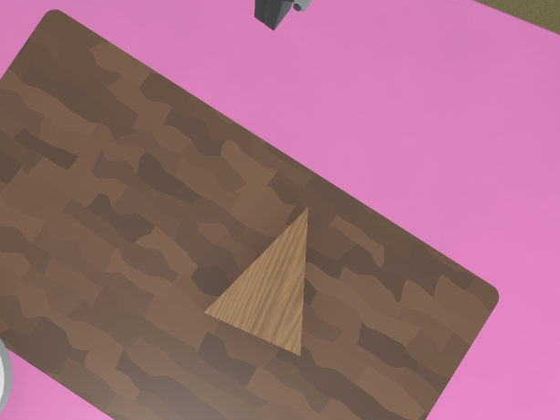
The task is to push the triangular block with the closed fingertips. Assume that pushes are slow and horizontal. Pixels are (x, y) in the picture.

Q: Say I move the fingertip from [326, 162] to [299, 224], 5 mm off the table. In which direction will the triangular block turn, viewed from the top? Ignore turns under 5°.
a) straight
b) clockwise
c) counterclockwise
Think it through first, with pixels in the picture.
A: In the picture, it goes mostly down.
The center of mass is at [270, 291].
The push's line passes through the center of mass.
Pushing down, through the center of mass, slides it with almost no turn.
Answer: a
